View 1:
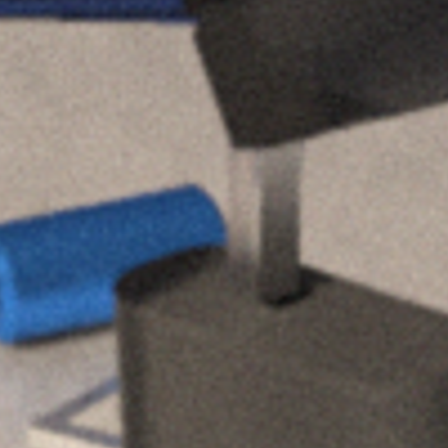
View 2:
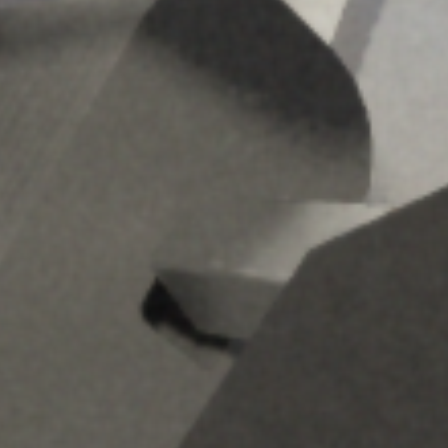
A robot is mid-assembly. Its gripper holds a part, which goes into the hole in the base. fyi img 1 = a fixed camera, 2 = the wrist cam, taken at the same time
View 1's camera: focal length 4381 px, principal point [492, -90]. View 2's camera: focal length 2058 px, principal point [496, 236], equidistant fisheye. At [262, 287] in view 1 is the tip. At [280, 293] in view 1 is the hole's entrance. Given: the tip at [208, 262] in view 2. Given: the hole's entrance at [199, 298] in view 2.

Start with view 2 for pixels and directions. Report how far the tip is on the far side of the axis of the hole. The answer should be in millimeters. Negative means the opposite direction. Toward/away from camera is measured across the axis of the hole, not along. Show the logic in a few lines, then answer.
View 2: tip at [208, 262], hole at [199, 298]
View 1: tip at [262, 287], hole at [280, 293]
Let g be the gap along the axis, d the offset away from view 2's camera, and s the offset downward in view 2
s ≈ -2.9 mm
In view 2 it looks 0.7 mm out along the axis: 0.61 g + 0.79 d + 0.01 s = 0.7
In view 1 it looks 1.0 mm out along the axis: 0.92 g + 0.37 d - 0.08 s = 1.0
Solving: g = 0.7 mm, d = 0.4 mm
Answer: 0.4

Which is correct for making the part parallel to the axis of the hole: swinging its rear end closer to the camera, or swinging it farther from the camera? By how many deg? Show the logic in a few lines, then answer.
If it were straight, the part would be seen about 38° from end-on
It's seen about 33° from end-on
Its rear end leans 38 - 33 = 5° closer to the camera, so its tip points farther from the camera
Answer: 5 degrees farther

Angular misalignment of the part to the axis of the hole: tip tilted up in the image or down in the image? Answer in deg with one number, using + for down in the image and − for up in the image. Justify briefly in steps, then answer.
Tip at [208, 262]
10 mm back along its center line: [278, 271]
If it were straight, that would be at [288, 262]
The difference has a component of 9.7 px down in the image
At about 12.91 px/mm, that's 9.7 / 12.91 = 0.8 mm
Its rear end leans asin(0.8 / 10) = 5° that way, so its tip points up in the image
Answer: -5

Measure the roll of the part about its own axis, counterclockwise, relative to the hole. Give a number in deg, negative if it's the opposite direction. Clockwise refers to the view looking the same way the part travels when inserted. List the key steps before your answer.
Across its tip, its midline runs from [174, 299] to [242, 226]
Matched to the hole, that would run from [181, 306] to [235, 218]
So it's rolled about 13° clockwise
Answer: -13

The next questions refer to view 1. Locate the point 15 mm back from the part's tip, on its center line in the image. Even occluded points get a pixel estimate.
[264, 201]

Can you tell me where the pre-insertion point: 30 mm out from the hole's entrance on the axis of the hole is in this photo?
[273, 111]

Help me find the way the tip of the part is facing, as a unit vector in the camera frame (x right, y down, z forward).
[-0.04, 0.92, 0.40]

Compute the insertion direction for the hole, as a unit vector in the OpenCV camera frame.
[0.02, 0.95, 0.30]

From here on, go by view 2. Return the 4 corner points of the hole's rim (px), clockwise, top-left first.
[187, 218], [259, 282], [211, 376], [135, 314]

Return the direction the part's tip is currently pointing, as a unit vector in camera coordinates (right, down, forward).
[-0.65, -0.06, 0.75]

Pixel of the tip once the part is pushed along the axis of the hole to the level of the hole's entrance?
[203, 262]

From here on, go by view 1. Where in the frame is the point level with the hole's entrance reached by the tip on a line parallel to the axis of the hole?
[262, 291]

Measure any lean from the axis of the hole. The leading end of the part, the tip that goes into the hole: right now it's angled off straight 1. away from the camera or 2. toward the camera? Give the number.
1

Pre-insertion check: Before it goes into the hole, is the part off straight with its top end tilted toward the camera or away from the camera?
Its top end is tilted 6° toward the camera.
